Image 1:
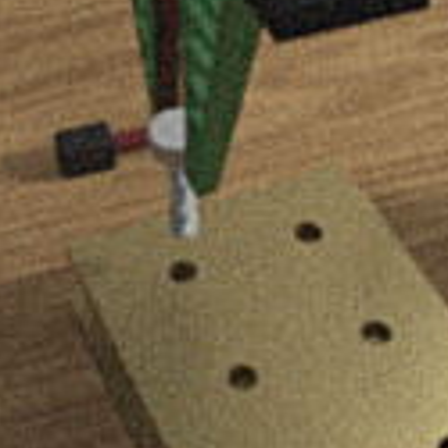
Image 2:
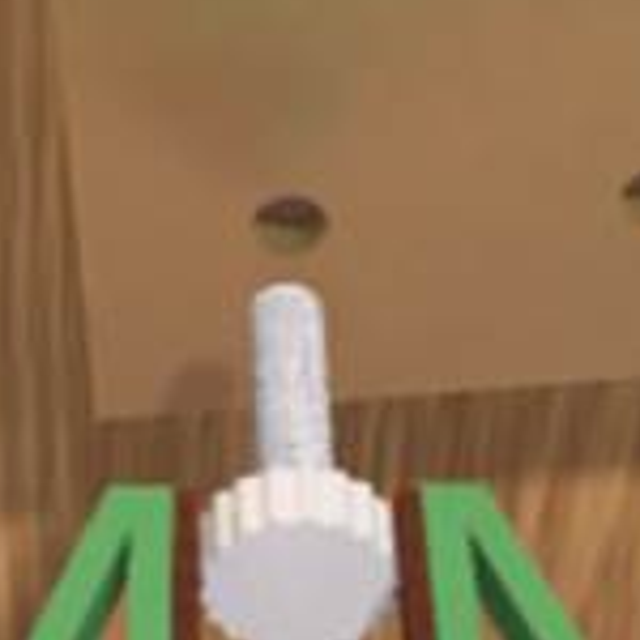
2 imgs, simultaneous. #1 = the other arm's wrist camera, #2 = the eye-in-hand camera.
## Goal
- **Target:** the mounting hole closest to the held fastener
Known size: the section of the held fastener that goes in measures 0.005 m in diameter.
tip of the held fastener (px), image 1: [183, 230]
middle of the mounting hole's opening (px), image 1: [182, 271]
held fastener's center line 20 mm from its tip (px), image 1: [181, 145]
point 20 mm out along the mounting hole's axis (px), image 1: [181, 193]
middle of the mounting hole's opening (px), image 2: [289, 226]
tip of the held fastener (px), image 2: [285, 310]
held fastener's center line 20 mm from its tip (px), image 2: [297, 539]
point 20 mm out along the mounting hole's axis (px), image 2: [317, 435]
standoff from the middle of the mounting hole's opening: 9.3 mm
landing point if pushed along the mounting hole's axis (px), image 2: [273, 218]
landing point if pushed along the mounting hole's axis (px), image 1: [184, 266]

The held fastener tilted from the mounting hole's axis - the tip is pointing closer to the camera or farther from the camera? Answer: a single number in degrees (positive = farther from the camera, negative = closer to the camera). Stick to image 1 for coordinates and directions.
-2.8

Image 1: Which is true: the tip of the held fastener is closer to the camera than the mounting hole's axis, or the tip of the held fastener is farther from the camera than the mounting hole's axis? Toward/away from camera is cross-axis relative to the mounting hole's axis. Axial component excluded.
farther

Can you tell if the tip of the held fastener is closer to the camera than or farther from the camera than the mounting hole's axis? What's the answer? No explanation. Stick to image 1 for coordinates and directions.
farther

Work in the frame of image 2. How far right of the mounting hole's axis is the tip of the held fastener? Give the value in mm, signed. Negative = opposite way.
-1.0

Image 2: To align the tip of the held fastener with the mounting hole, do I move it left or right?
right
